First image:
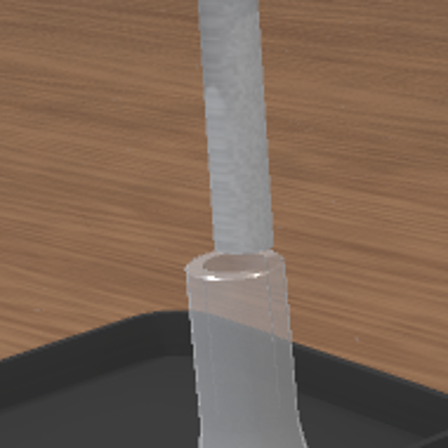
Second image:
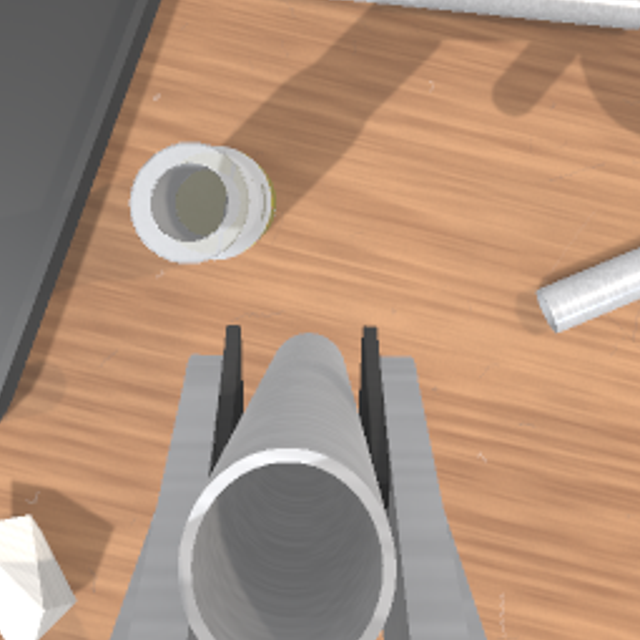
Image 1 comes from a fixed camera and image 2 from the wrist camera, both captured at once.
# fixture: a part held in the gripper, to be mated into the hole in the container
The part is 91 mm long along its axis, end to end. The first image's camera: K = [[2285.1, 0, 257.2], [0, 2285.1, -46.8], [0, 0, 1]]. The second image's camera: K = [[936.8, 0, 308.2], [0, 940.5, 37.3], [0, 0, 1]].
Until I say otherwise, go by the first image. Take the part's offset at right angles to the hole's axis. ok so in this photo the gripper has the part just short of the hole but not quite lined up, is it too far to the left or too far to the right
too far to the right
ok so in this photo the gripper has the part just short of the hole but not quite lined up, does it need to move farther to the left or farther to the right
farther to the left
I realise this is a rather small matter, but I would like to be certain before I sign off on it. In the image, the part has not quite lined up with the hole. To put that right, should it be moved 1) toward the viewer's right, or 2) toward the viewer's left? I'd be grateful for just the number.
2
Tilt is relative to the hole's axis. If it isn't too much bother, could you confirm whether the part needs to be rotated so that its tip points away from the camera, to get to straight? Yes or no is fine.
Yes
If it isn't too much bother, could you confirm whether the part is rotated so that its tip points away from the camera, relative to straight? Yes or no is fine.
No
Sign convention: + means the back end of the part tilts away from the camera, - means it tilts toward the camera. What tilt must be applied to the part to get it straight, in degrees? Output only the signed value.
-3.8
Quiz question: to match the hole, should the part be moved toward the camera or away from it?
Away from it
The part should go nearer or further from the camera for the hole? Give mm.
Further, 30 mm.
